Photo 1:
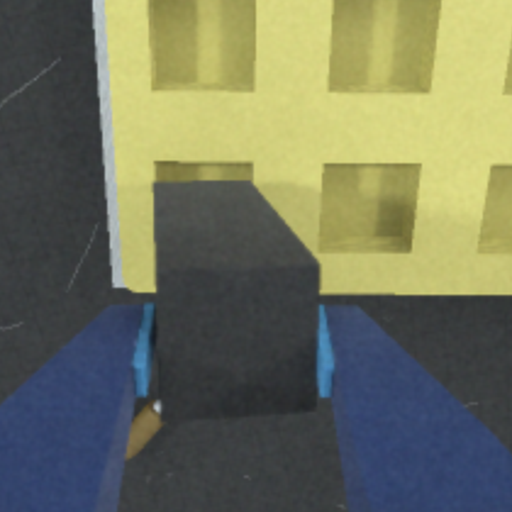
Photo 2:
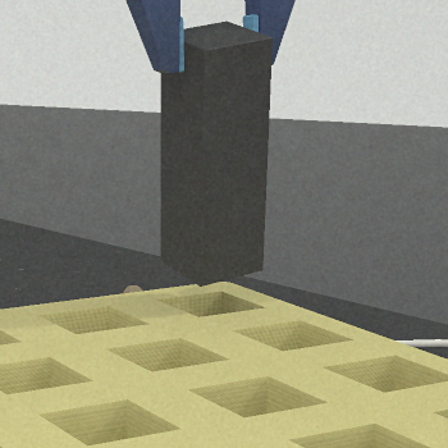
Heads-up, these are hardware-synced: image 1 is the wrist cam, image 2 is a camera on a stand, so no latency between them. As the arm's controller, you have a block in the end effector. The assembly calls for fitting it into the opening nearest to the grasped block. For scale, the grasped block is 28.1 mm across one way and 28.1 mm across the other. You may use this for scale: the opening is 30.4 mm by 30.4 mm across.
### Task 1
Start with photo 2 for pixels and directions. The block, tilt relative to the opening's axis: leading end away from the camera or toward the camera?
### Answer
Away

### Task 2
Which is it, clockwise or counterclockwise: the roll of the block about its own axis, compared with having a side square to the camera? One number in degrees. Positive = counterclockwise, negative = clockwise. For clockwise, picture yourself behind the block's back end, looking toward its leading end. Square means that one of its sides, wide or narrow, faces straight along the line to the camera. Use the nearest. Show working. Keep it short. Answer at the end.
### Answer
Across its leading end, its midline runs from (180, 274) to (240, 258)
Square to the camera, that would run from (175, 265) to (247, 266)
So it's rolled about 34° counterclockwise
=> 34

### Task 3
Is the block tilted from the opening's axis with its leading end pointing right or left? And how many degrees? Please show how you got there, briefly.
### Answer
Leading end at (211, 266)
50 mm back along its center line: (213, 140)
If it were straight, that would be at (215, 134)
The difference has a component of 1.4 px left
At about 2.74 px/mm, that's 1.4 / 2.74 = 0.5 mm
Its back end leans asin(0.5 / 50) = 1° that way, so its leading end points right
=> Right, 1 degree

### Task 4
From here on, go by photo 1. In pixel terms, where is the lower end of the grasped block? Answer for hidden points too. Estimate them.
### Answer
(202, 227)

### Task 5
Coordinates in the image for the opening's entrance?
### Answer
(204, 208)

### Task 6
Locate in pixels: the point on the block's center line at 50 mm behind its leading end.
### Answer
(218, 278)

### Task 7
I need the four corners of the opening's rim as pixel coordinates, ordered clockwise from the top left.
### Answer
(154, 161), (253, 162), (251, 252), (157, 251)

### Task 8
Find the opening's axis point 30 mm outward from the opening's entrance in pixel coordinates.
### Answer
(199, 247)

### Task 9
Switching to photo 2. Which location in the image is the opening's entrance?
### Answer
(210, 303)

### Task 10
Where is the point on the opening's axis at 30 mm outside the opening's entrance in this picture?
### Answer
(213, 226)

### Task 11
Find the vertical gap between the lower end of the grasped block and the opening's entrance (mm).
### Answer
14.6 mm

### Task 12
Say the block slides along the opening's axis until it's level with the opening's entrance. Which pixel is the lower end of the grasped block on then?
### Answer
(209, 303)

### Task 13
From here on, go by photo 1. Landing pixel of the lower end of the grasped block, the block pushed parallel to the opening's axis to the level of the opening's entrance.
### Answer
(204, 209)
